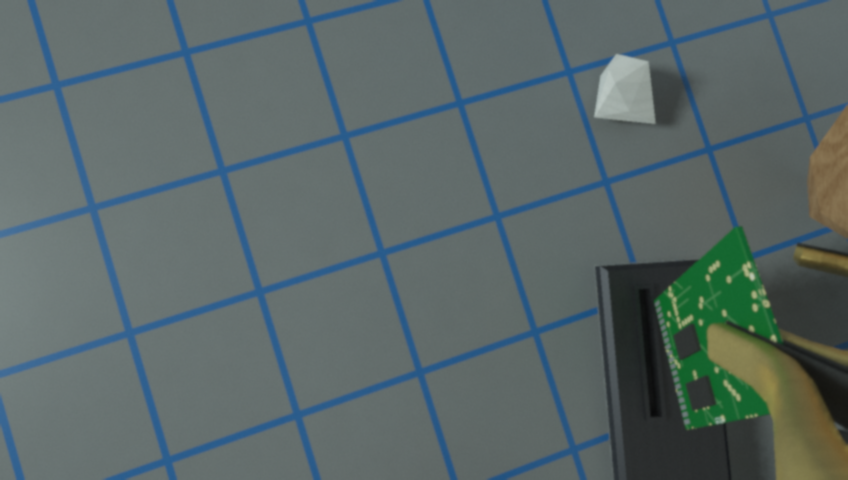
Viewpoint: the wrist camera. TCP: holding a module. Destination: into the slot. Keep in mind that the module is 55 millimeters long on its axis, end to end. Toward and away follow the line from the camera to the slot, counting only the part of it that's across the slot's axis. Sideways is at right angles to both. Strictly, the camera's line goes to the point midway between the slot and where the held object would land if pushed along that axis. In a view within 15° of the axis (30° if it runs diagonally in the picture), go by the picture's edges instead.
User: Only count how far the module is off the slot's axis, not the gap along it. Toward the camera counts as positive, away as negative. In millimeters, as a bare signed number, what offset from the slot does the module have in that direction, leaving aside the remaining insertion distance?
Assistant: -3.8
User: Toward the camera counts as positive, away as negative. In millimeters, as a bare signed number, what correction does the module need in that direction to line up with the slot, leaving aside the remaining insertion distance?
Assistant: 3.8
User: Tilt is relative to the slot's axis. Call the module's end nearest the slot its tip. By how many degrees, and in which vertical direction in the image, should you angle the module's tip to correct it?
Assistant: 19° up
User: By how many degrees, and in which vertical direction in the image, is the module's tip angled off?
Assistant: 19° down
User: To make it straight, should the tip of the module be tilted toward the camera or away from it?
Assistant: The tip should be tilted 10° toward the camera.
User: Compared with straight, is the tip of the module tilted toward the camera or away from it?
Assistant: The tip is tilted 10° away from the camera.
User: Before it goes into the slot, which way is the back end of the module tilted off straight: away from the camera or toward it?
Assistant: The back end is tilted 10° toward the camera.
